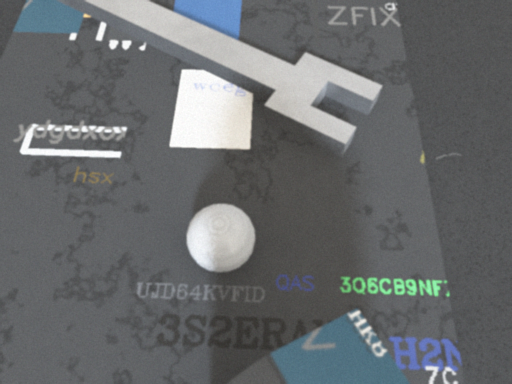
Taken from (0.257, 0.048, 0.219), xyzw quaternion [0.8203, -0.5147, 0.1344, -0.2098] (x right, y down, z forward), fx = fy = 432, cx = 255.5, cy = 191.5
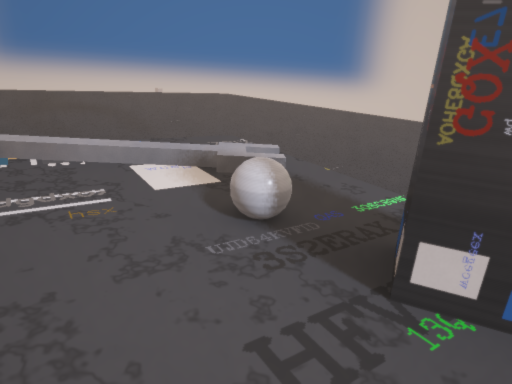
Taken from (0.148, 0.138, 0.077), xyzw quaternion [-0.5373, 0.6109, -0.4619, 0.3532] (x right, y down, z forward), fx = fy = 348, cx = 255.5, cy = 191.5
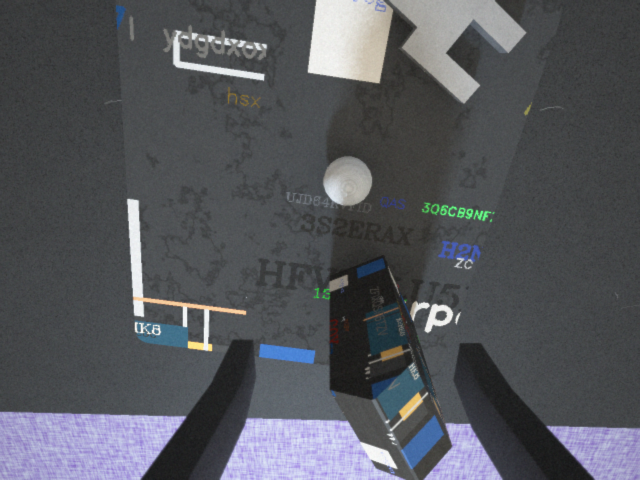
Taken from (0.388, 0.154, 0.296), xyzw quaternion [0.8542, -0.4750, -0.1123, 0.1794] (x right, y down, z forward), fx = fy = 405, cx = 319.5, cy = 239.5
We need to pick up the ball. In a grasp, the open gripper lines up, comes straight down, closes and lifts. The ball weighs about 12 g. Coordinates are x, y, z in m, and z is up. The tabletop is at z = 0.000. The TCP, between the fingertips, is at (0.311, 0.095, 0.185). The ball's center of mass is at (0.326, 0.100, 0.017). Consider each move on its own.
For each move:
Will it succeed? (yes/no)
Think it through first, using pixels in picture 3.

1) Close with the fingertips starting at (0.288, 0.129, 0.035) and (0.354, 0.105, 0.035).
Open fingertips: (283, 212) and (366, 149)
Their height above the table: 0.035 m
Way in: clear.
Between the pads: nothing. They close 0.002 m short of it.
Answer: no

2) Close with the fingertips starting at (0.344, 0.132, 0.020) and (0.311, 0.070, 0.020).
Open fingertips: (322, 136) and (371, 220)
Their height above the table: 0.020 m
Way in: clear.
The fingers overlap it by 0.015 m from their tips.
Width at the pads: 0.032 m
Once gripped, the pads press on it about 10° from head-on.
Weight: about 12 g
Center of mass: (347, 181), 0.001 m horizontally from the middle of where it's gripped
The pads can hold that.
Answer: yes
